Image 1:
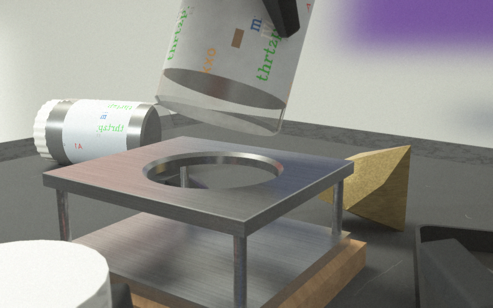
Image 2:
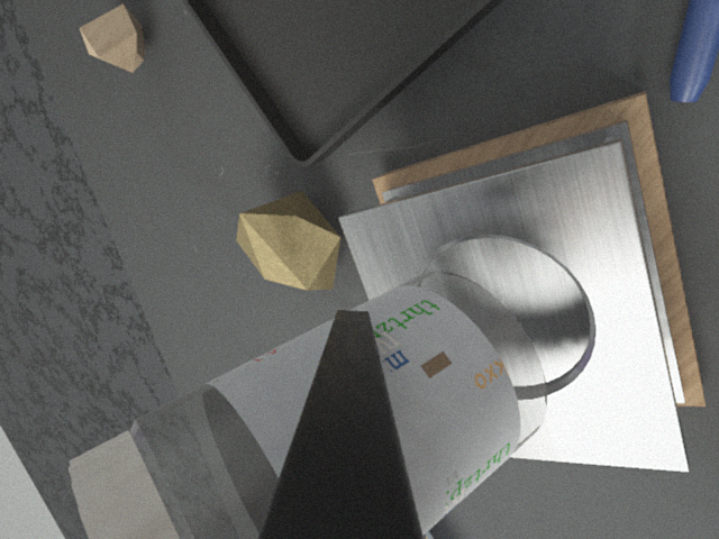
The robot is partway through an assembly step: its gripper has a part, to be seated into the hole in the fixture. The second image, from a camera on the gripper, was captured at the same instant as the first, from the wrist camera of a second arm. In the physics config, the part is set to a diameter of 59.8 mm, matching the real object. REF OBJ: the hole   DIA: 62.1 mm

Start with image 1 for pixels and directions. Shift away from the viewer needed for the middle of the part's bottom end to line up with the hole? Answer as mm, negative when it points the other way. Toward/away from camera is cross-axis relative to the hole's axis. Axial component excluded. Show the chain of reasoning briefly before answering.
Image 1: leading end at (216, 119), hole at (213, 167)
Image 2: leading end at (467, 355), hole at (493, 322)
Let g be the gap along the axis, d the offset away from image 1's camera, and s the offset to the right in image 1
s ≈ 1.7 mm
In image 1 it looks 22.4 mm out along the axis: 0.96 g + 0.26 d = 22.4
In image 2 it looks 13.4 mm out along the axis: 0.54 g + 0.82 d - 0.19 s = 13.4
Solving: g = 22.9 mm, d = 1.7 mm
So: -1.7

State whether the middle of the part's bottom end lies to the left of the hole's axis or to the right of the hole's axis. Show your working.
Leading end at (216, 119), hole at (213, 167)
Gap along the axis ≈ 22.7 mm
Pushed straight in, it lands at (216, 166)
Its miss has a component of 3.6 px to the right
Scale that way ≈ 2.12 px/mm
Offset = 3.6 / 2.12 = 1.7 mm
So: right

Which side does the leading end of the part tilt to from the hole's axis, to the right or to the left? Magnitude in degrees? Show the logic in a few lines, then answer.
Leading end at (216, 119)
50 mm back along its center line: (244, 17)
If it were straight, that would be at (214, 7)
The difference has a component of 30.8 px to the right
At about 2.19 px/mm, that's 30.8 / 2.19 = 14.1 mm
Its rear end leans asin(14.1 / 50) = 16° that way, so its leading end points to the left
So: left, 16°

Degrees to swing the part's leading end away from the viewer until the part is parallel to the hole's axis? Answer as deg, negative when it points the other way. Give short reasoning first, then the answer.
If it were straight, the part would be seen about 80° from end-on
It's seen about 96° from end-on
Its rear end leans 96 - 80 = 16° away from the viewer, so its leading end points toward the viewer
So: 16
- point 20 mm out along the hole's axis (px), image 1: (212, 125)
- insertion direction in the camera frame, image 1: [0.00, 0.97, 0.23]
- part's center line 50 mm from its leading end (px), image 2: (343, 439)
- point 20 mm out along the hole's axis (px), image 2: (477, 351)
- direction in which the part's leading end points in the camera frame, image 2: [0.78, -0.36, 0.51]
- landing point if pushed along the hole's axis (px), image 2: (486, 321)

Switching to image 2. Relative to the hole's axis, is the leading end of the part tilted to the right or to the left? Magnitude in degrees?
right, 19°

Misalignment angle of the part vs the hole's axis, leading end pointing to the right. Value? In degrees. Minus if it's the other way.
19

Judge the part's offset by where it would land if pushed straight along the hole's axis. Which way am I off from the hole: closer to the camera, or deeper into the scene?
Deeper into the scene.
